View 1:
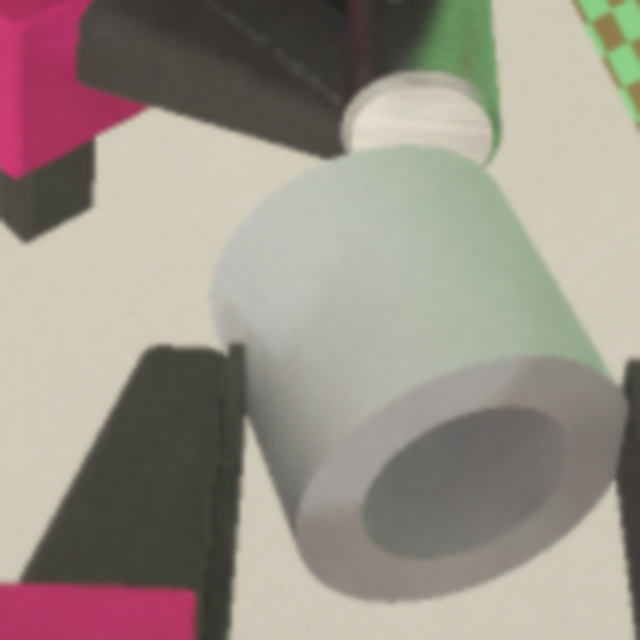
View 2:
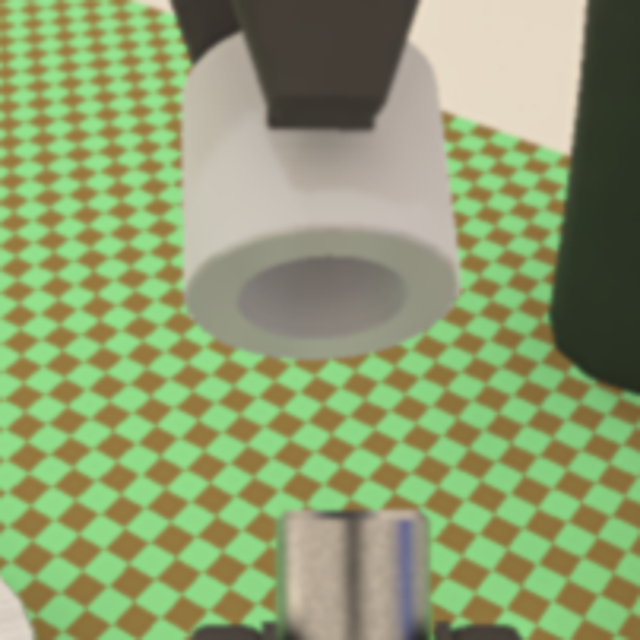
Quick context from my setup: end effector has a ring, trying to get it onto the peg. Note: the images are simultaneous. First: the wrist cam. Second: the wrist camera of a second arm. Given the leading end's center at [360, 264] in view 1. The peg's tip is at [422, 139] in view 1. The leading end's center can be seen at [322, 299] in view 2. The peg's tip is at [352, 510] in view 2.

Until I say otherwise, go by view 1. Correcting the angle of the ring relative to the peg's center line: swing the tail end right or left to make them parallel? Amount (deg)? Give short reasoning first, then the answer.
Leading end at [360, 264]
10 mm back along its center line: [416, 379]
If it were straight, that would be at [359, 386]
The difference has a component of 57.4 px right
At about 16.78 px/mm, that's 57.4 / 16.78 = 3.4 mm
Its tail end leans asin(3.4 / 10) = 20° that way, so its leading end points left
Answer: 20° left

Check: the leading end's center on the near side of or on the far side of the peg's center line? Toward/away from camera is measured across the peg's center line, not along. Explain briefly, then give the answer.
View 1: leading end at [360, 264], peg at [422, 139]
View 2: leading end at [322, 299], peg at [352, 510]
Let g be the gap along the axis, d the offset away from view 1's camera, and s the offset to the right in view 1
s ≈ -4.2 mm
In view 1 it looks 7.9 mm out along the axis: 0.67 g + 0.75 d + 0.02 s = 7.9
In view 2 it looks 15.3 mm out along the axis: 1.0 g - 0.01 s = 15.3
Solving: g = 15.3 mm, d = -3.0 mm
Answer: Near side

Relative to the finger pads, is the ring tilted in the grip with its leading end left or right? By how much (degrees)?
20° left

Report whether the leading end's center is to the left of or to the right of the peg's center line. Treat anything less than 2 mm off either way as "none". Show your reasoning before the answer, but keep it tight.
Leading end at [360, 264], peg at [422, 139]
Gap along the axis ≈ 15.3 mm
Pushed straight on, it lands at [363, 108]
Its miss has a component of 58.6 px left
Scale that way ≈ 14.04 px/mm
Offset = 58.6 / 14.04 = 4.2 mm
Answer: Left

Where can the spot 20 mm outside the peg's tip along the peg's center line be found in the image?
[427, 352]

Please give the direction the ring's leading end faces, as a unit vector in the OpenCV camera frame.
[-0.32, -0.57, 0.76]

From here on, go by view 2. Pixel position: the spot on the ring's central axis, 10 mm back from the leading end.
[315, 185]

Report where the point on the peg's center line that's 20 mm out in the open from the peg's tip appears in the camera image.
[350, 248]

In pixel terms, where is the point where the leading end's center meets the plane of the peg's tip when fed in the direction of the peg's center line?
[323, 509]
